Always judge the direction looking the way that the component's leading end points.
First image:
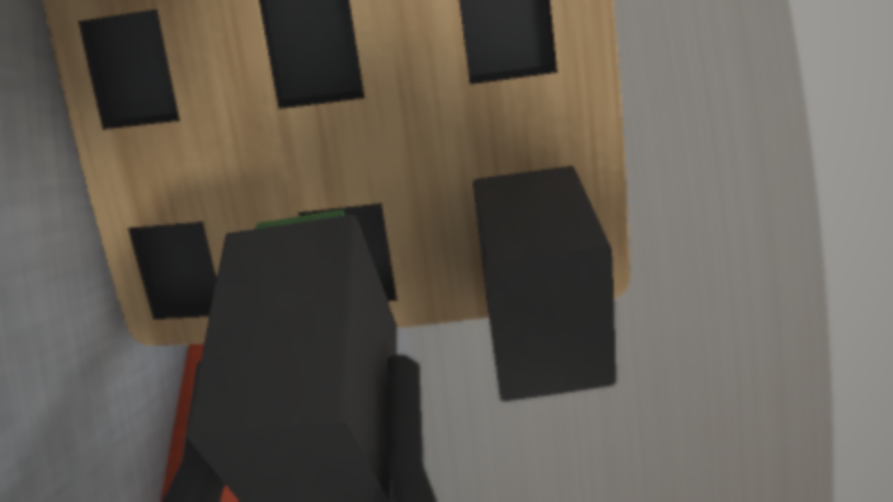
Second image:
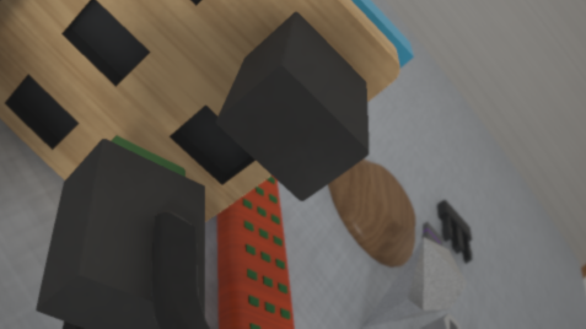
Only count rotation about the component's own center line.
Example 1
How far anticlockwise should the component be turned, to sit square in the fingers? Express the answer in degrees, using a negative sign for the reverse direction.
-11
